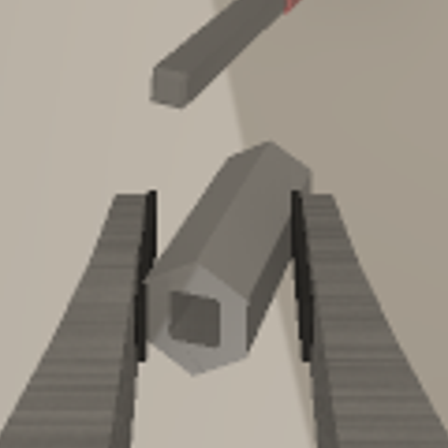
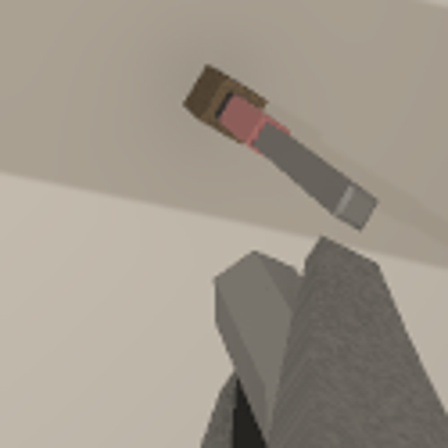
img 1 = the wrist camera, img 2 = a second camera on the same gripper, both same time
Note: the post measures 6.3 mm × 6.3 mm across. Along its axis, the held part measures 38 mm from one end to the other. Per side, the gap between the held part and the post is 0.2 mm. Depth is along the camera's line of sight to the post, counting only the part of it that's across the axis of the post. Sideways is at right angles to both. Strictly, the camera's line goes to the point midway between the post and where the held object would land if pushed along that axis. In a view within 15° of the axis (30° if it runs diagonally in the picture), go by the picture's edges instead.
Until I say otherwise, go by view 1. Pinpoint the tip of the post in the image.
(166, 89)

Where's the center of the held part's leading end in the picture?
(269, 186)

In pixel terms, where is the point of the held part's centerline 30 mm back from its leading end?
(212, 286)

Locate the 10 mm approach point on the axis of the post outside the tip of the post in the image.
(142, 111)

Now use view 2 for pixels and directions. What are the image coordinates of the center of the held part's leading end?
(255, 295)

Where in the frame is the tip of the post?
(357, 209)

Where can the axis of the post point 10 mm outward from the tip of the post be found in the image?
(378, 225)

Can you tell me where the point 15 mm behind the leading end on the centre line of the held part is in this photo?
(276, 334)

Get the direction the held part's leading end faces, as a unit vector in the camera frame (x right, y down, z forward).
[-0.25, -0.09, 0.96]

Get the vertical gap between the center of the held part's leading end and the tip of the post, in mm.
3.8 mm

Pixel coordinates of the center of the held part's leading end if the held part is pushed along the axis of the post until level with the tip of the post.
(249, 287)

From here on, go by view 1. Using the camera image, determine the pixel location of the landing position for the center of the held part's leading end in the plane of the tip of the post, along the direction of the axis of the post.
(276, 176)

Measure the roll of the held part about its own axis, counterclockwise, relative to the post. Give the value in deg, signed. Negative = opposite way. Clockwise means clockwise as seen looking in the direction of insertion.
5

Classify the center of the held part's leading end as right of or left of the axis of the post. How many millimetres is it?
right, 22.6 mm

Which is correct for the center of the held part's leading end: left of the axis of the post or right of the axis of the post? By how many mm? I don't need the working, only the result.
right, 22.6 mm

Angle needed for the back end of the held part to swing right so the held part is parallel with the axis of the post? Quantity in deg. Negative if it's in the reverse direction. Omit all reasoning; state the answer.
-3

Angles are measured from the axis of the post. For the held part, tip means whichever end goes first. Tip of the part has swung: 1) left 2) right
1
